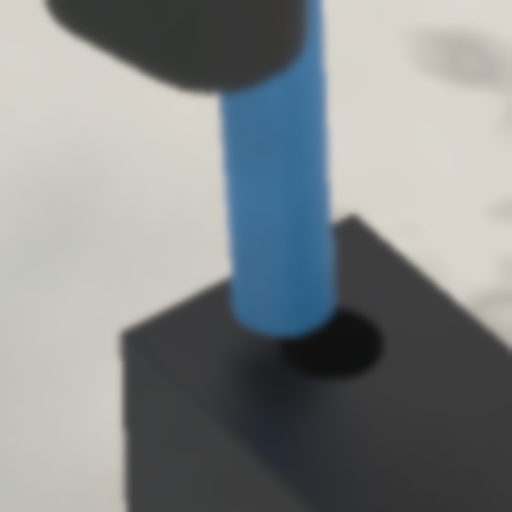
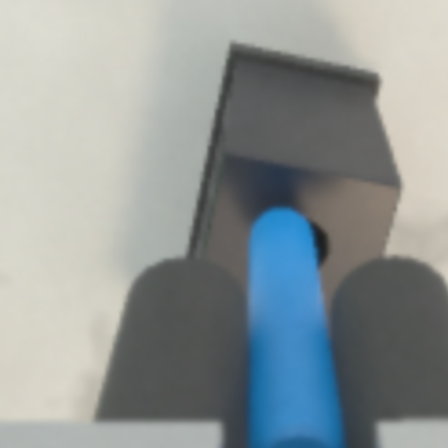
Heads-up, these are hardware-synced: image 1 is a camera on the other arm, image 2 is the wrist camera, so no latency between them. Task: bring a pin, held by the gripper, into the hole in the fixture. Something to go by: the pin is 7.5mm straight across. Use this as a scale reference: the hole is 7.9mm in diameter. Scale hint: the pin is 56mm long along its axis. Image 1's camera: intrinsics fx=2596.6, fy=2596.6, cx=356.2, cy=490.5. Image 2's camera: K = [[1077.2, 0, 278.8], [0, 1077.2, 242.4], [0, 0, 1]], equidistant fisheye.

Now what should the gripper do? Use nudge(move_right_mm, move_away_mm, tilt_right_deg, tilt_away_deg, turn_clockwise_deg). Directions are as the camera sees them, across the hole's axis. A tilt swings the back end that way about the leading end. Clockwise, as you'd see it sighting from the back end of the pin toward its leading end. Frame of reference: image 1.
nudge(3.6, 0.0, 4, -4, 0)
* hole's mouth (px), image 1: (331, 343)
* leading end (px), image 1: (284, 309)
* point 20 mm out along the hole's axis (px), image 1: (343, 136)
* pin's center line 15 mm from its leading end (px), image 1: (275, 142)
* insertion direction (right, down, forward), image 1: [-0.05, 0.67, 0.74]
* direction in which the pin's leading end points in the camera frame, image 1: [0.02, 0.72, 0.69]
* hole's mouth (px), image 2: (298, 246)
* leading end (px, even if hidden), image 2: (281, 236)
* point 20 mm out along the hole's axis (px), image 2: (302, 321)
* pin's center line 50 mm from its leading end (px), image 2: (295, 432)
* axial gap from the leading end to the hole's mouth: 3 mm
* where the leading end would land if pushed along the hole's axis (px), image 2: (280, 226)
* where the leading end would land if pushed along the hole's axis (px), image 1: (283, 341)
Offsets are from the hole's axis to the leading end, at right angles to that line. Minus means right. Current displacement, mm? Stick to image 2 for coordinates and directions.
2 mm
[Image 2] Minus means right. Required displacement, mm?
-2 mm
